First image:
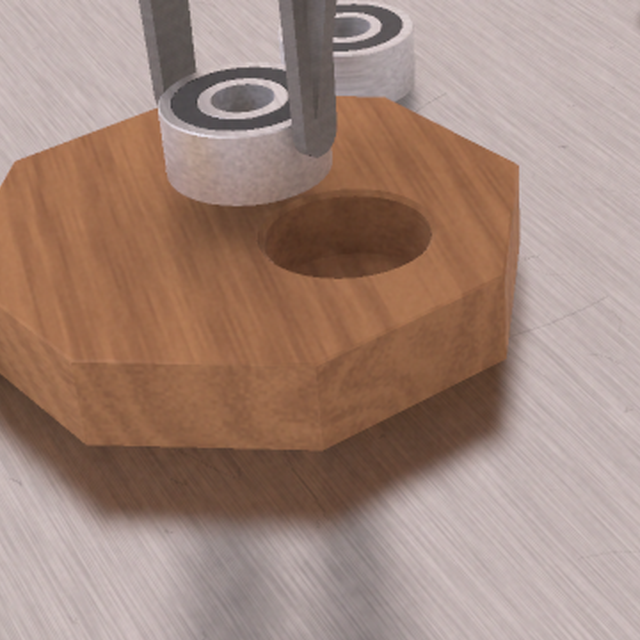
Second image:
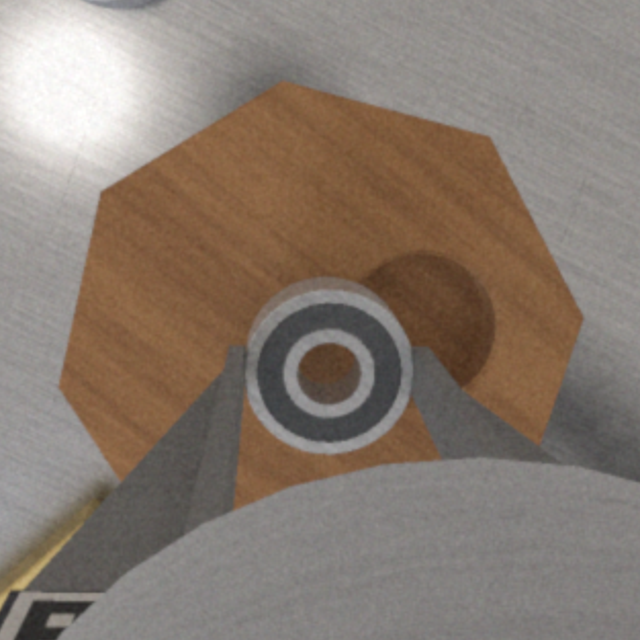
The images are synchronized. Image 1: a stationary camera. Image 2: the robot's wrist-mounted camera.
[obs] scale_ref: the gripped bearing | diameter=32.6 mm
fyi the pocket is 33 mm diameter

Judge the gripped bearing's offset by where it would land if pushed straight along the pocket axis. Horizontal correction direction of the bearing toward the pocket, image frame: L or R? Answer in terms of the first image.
R
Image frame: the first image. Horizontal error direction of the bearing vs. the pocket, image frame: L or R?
L
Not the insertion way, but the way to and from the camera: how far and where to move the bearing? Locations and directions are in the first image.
12 mm closer to the camera
